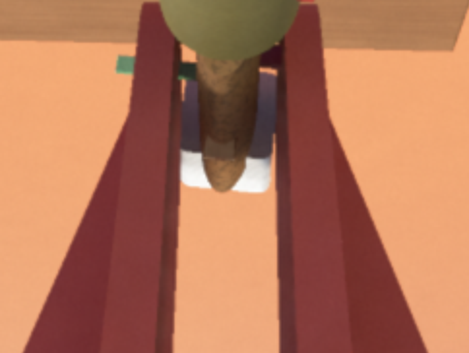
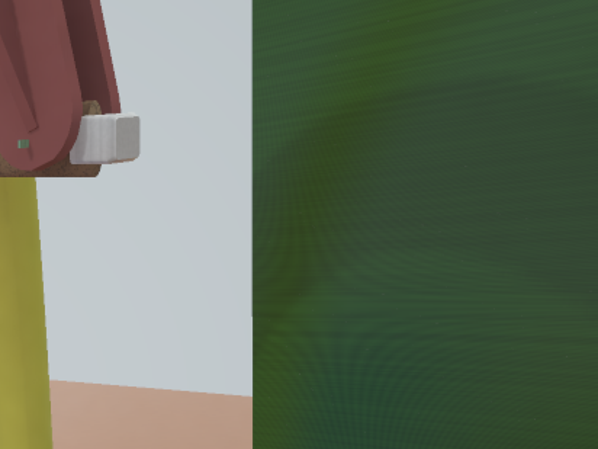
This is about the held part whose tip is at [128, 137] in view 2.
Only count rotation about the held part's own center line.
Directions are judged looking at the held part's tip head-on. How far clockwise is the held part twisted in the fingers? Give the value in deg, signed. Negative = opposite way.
-5
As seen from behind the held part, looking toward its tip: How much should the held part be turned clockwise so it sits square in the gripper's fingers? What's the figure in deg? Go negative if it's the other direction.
-5
